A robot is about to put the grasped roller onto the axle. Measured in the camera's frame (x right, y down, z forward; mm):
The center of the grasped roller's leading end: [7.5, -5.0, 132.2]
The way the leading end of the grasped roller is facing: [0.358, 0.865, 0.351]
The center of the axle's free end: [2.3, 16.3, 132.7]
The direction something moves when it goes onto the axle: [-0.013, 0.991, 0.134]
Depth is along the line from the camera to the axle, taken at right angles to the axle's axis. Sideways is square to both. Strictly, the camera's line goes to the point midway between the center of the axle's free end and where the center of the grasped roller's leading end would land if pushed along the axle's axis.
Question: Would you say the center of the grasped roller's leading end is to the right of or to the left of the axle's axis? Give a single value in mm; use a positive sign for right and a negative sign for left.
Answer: 4.8
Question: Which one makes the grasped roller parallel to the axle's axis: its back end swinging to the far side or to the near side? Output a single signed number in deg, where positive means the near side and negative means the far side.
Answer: -15
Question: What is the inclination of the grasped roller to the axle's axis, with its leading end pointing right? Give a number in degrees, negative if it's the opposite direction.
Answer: 21
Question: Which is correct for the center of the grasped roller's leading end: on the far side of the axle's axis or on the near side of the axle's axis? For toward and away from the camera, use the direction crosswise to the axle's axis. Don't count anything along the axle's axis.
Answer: Far side
